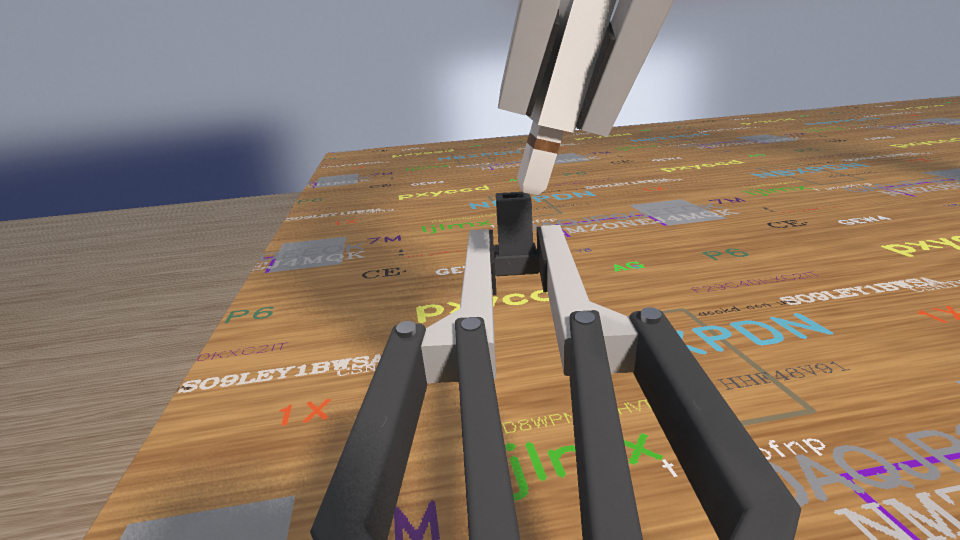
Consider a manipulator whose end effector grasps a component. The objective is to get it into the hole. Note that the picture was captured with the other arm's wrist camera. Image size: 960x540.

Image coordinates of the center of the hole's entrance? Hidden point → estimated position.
(512, 195)
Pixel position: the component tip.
(528, 191)
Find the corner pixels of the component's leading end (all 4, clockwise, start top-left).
(519, 187), (533, 190), (538, 195), (523, 192)
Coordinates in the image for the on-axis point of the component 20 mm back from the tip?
(553, 107)
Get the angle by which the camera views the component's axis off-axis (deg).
75
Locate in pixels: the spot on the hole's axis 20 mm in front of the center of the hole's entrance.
(509, 129)
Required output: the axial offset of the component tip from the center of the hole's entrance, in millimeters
9.0
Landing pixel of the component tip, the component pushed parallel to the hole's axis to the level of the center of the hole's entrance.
(530, 227)
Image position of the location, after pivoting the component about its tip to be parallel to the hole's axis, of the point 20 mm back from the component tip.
(525, 104)
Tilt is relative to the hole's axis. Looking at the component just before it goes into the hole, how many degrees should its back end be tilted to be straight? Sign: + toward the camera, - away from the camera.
-4°
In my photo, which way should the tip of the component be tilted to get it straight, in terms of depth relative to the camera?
Toward the camera
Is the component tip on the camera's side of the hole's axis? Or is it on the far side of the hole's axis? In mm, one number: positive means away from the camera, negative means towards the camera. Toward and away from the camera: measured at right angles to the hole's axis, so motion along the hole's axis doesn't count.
-36.8
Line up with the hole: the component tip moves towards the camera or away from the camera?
away
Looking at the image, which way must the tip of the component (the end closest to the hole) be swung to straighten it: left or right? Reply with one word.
right
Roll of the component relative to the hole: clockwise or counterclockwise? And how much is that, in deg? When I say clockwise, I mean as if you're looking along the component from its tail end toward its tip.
12 deg counterclockwise
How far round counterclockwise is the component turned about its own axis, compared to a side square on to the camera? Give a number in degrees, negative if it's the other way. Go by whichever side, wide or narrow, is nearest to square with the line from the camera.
20
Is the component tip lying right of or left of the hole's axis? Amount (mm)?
4.3 mm right
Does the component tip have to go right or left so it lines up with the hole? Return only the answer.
left
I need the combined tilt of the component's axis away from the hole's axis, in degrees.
18
